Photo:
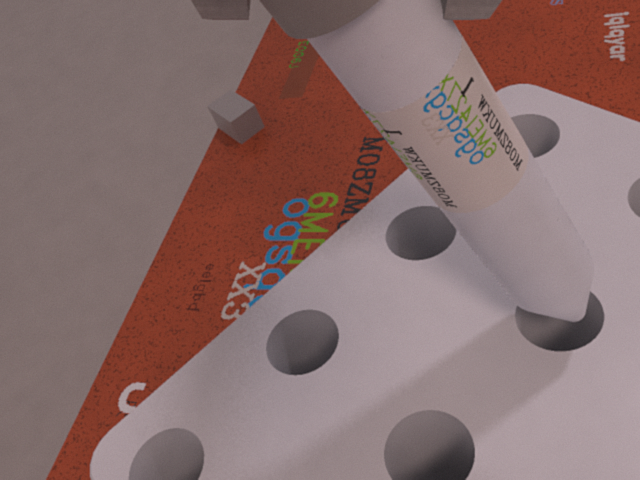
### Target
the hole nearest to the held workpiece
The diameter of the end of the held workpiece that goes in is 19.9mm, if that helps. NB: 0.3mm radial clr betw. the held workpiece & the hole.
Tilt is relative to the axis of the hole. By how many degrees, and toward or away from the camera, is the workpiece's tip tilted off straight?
4 degrees, away from the camera.
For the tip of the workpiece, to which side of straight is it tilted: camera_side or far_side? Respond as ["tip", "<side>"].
["tip", "far_side"]
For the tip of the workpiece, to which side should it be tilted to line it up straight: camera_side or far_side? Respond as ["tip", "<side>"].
["tip", "camera_side"]
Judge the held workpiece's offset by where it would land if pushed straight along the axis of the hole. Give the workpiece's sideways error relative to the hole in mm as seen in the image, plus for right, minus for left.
+3.7 mm
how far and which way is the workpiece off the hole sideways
3.7 mm right
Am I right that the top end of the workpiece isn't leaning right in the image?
Yes
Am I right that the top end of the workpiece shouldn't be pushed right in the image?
No
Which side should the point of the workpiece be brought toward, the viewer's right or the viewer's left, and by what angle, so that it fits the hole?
The viewer's left, 17°
